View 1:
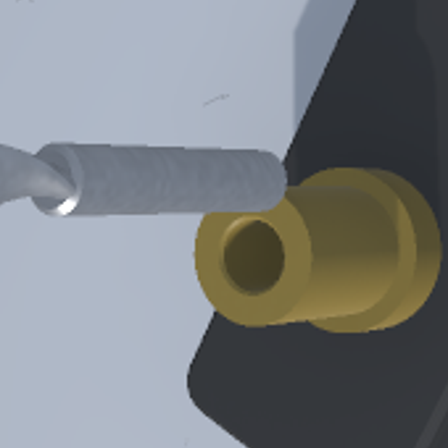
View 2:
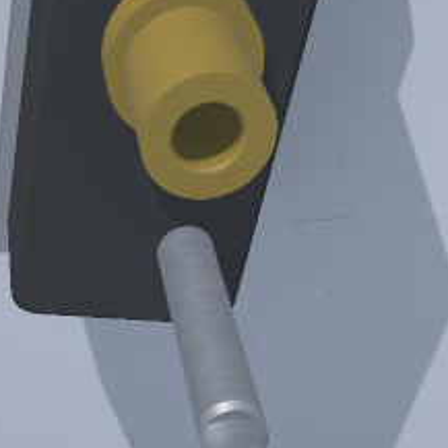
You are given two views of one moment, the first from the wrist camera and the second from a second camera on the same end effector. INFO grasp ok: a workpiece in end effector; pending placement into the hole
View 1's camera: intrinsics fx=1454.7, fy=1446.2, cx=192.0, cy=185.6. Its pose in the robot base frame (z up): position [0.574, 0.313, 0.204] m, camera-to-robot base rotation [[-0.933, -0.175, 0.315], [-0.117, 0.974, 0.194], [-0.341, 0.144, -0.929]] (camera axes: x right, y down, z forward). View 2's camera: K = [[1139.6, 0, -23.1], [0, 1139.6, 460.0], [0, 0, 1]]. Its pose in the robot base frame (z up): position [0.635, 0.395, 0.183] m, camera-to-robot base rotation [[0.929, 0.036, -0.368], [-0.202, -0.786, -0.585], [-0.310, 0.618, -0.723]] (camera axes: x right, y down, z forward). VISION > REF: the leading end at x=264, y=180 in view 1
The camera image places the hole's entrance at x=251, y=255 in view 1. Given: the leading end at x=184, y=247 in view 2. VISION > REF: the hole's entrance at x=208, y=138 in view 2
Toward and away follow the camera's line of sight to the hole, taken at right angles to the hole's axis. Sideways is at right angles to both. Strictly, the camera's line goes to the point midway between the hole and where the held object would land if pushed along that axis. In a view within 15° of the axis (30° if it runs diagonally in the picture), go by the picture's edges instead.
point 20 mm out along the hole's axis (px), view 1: x=122, y=263
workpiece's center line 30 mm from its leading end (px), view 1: x=45, y=179
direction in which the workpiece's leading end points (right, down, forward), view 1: [0.59, 0.00, 0.80]
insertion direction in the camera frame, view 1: [0.59, 0.01, 0.80]
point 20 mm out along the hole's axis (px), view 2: x=243, y=240
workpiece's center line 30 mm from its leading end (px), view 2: x=233, y=434
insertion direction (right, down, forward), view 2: [-0.01, -0.67, 0.74]
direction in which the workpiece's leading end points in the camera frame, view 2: [0.00, -0.67, 0.75]
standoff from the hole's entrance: 6 mm
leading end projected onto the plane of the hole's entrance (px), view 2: x=175, y=216
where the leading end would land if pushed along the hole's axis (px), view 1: x=301, y=181
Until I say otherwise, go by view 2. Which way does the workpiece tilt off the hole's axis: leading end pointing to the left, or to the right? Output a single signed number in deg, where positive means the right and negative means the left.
0
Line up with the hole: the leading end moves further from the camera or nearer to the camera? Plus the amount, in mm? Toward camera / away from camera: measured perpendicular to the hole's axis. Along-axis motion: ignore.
nearer, 8 mm
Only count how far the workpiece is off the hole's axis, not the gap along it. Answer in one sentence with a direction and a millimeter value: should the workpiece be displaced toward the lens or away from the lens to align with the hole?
It should be displaced 8 mm toward the lens.
